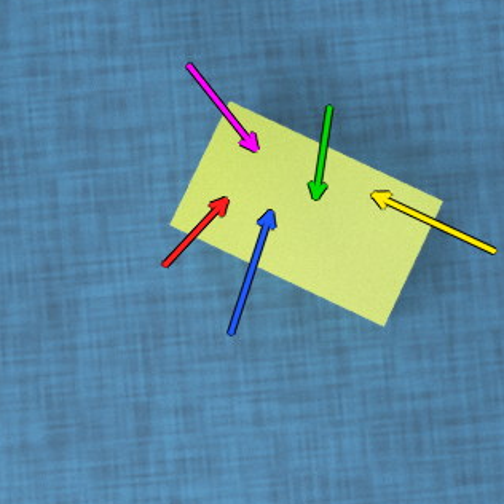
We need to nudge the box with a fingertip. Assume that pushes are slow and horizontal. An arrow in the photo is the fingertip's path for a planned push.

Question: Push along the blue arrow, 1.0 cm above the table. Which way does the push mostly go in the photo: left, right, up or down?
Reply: up

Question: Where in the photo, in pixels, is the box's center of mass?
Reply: (310, 217)

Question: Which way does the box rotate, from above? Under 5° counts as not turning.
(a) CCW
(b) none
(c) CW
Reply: c
